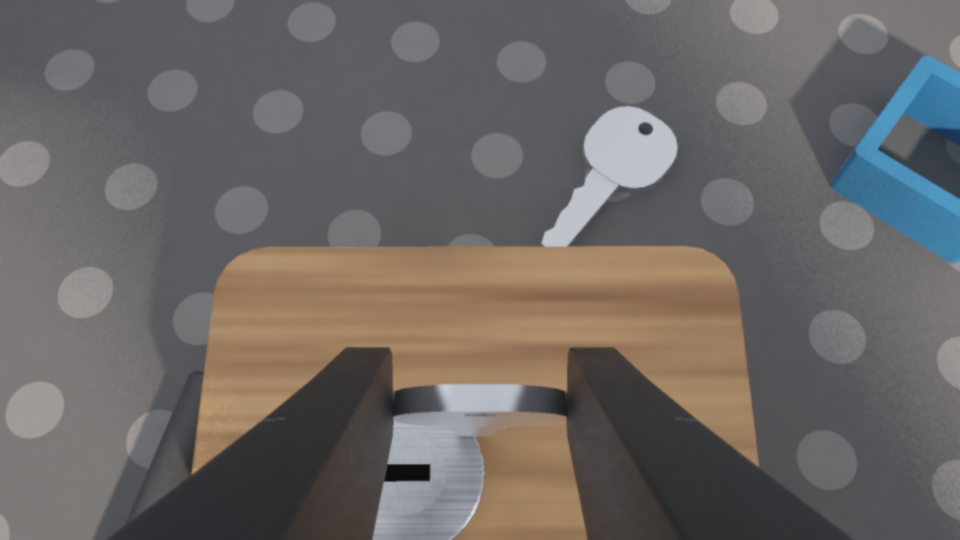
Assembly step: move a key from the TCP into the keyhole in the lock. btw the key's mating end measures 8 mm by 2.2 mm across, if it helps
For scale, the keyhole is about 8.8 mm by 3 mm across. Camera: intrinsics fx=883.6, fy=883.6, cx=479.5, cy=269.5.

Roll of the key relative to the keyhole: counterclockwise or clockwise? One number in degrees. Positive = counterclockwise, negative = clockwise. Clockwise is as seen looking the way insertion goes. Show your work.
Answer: Across its bottom, its midline runs from (472, 429) to (487, 429)
Matched to the keyhole, that would run from (472, 429) to (487, 429)
So it's rolled about 0°
=> 0

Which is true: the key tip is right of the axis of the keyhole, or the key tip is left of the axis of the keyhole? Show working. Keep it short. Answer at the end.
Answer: Bottom at (479, 429), keyhole at (404, 472)
Gap along the axis ≈ 1.6 mm
Pushed straight in, it lands at (480, 431)
Its miss has a component of 75.1 px right
Scale that way ≈ 5.88 px/mm
Offset = 75.1 / 5.88 = 12.8 mm
=> Right

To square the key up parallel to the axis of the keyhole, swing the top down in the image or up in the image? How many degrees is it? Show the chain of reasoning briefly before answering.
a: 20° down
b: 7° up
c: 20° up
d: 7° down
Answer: Bottom at (479, 429)
30 mm back along its center line: (479, 412)
If it were straight, that would be at (478, 383)
The difference has a component of 28.0 px down in the image
At about 7.11 px/mm, that's 28.0 / 7.11 = 3.9 mm
Its top leans asin(3.9 / 30) = 7° that way, so its bottom points up in the image
=> b

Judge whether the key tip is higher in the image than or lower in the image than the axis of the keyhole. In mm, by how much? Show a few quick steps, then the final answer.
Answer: Bottom at (479, 429), keyhole at (404, 472)
Gap along the axis ≈ 1.6 mm
Pushed straight in, it lands at (480, 431)
Its miss has a component of 41.0 px up in the image
Scale that way ≈ 5.9 px/mm
Offset = 41.0 / 5.9 = 6.9 mm
=> Higher, 6.9 mm

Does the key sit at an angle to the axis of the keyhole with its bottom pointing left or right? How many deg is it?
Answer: Left, 1°

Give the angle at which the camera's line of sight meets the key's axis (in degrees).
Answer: 5°

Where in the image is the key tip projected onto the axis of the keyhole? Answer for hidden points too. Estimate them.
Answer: (403, 471)
